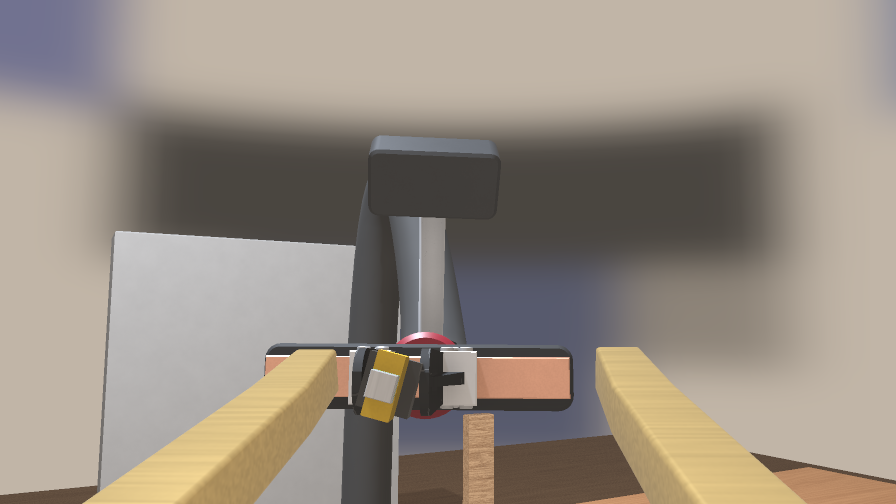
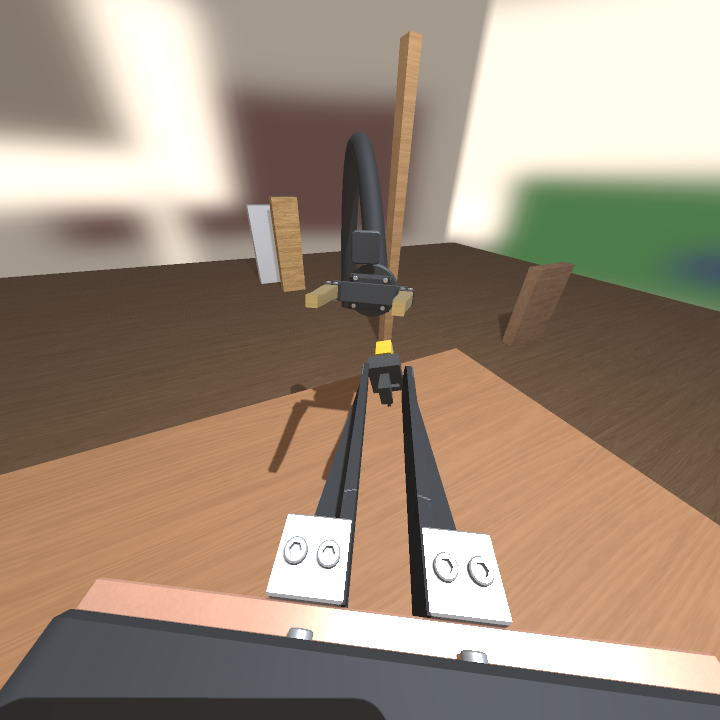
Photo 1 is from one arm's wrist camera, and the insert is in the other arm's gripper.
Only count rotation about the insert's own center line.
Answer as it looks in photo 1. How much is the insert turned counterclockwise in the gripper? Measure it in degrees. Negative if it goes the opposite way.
-14.3
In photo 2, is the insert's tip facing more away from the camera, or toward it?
Away
